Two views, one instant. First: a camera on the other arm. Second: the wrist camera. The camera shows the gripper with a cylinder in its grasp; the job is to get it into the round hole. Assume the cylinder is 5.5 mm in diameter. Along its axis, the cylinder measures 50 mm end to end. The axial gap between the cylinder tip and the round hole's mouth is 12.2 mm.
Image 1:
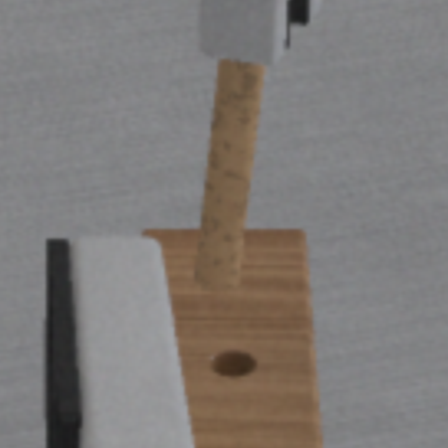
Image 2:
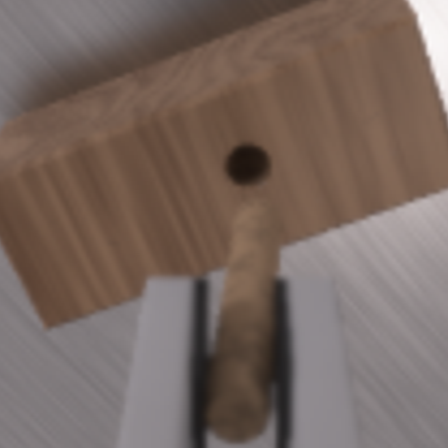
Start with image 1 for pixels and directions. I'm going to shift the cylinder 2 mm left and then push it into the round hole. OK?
No. That move goes the wrong way. Swing the cylinder's back end 5° left, pivoting on its tip. Shift the cylinder 2 mm right. Then push it straight in.
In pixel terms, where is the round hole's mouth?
[232, 363]
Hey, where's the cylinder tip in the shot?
[215, 283]
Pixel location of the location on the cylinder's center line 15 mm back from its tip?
[228, 177]
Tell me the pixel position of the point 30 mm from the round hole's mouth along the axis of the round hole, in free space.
[238, 157]
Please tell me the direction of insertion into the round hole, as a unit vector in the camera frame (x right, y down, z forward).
[0.04, 0.83, 0.56]
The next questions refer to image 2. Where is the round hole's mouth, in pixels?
[248, 167]
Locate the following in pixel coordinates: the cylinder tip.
[258, 219]
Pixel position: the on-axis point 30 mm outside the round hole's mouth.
[250, 264]
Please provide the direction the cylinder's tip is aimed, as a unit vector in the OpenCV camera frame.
[0.05, -0.41, 0.91]
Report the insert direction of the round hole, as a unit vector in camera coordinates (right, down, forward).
[0.00, -0.48, 0.88]
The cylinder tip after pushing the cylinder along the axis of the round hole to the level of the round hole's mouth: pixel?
[257, 182]
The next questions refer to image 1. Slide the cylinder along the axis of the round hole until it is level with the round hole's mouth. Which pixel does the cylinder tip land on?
[213, 364]
